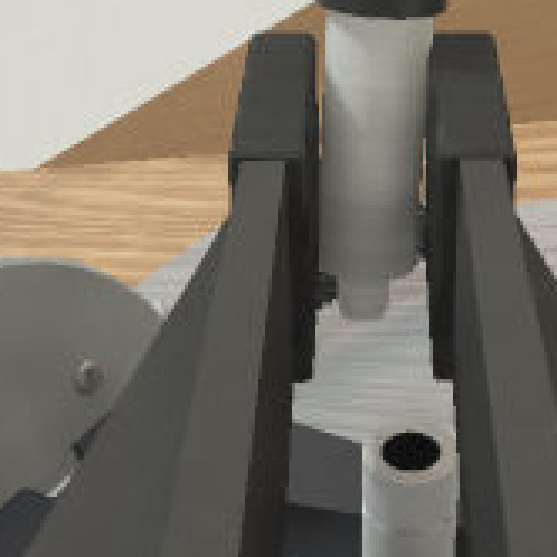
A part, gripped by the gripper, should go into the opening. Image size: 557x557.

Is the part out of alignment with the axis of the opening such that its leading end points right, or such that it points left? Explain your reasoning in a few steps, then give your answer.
Leading end at (362, 312)
30 mm back along its center line: (378, 42)
If it were straight, that would be at (360, 63)
The difference has a component of 17.9 px right
At about 10.15 px/mm, that's 17.9 / 10.15 = 1.8 mm
Its rear end leans asin(1.8 / 30) = 3° that way, so its leading end points left
So: left
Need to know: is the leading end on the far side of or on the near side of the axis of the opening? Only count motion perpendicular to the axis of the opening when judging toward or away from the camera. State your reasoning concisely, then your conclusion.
Leading end at (362, 312), opening at (410, 451)
Gap along the axis ≈ 12.1 mm
Pushed straight in, it lands at (362, 398)
Its miss has a component of 53.3 px to the far side
Scale that way ≈ 5.97 px/mm
Offset = 53.3 / 5.97 = 8.9 mm
So: far side
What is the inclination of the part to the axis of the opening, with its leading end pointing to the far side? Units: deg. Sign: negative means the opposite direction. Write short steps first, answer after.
Leading end at (362, 312)
30 mm back along its center line: (378, 42)
If it were straight, that would be at (360, 63)
The difference has a component of 26.3 px to the far side
At about 4.47 px/mm, that's 26.3 / 4.47 = 5.9 mm
Its rear end leans asin(5.9 / 30) = 11° that way, so its leading end points to the near side
So: -11
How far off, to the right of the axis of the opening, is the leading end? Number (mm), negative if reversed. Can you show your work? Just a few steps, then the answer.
Leading end at (362, 312), opening at (410, 451)
Gap along the axis ≈ 12.1 mm
Pushed straight in, it lands at (362, 398)
Its miss has a component of 48.0 px left
Scale that way ≈ 9.2 px/mm
Offset = 48.0 / 9.2 = 5.2 mm
So: -5.2
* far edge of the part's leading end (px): (362, 303)
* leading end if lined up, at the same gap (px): (412, 365)
